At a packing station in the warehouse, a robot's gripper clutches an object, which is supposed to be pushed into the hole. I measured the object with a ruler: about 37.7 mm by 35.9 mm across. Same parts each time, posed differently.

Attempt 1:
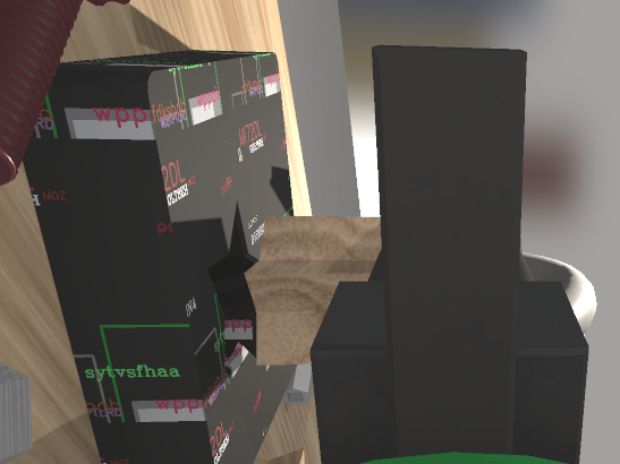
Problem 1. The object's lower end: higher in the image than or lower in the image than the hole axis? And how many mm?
0.0 mm

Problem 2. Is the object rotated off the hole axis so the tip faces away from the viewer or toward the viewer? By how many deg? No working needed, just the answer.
0 degrees

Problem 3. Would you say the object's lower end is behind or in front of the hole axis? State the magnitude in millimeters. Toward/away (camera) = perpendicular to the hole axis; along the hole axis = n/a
0.0 mm

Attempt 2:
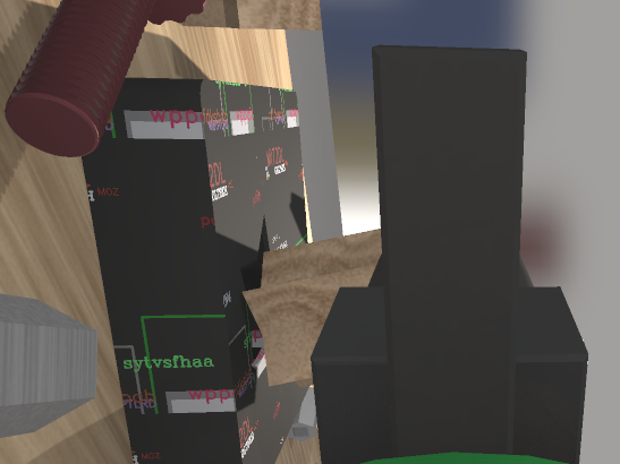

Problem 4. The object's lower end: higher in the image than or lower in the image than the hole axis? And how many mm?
Lower, 6.3 mm

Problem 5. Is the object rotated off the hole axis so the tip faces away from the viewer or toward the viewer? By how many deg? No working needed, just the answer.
Away, 5 degrees

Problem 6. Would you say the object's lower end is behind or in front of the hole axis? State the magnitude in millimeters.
In front, 6.0 mm

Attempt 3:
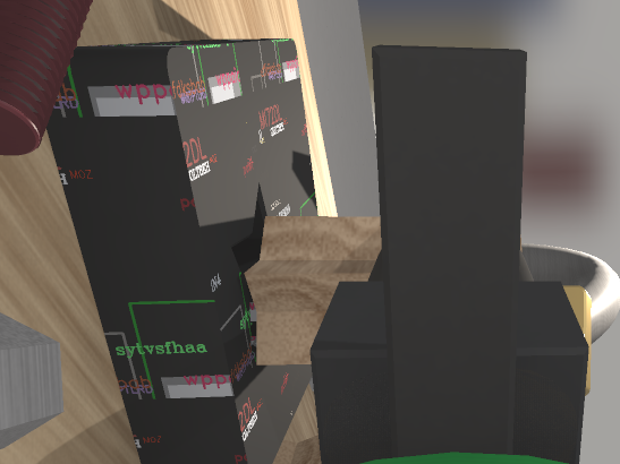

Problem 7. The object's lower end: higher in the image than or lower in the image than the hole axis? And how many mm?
Lower, 5.0 mm

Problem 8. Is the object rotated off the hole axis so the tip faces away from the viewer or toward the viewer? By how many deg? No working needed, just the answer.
Toward, 2 degrees

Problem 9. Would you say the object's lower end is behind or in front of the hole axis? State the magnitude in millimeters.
In front, 1.9 mm

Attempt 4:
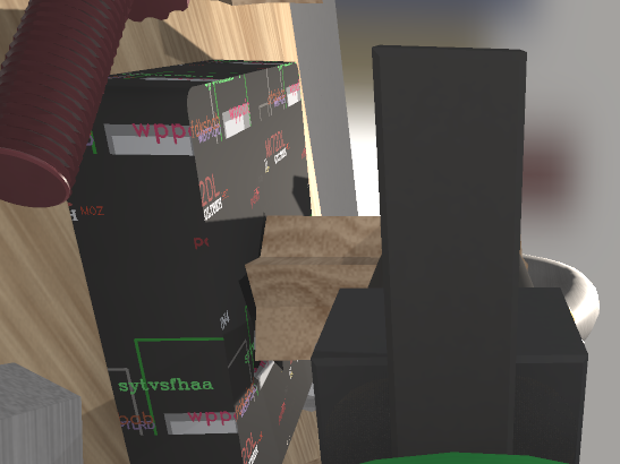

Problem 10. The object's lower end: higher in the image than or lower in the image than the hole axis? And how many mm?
Higher, 3.0 mm

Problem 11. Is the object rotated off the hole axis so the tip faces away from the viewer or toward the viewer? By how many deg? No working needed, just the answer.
0 degrees
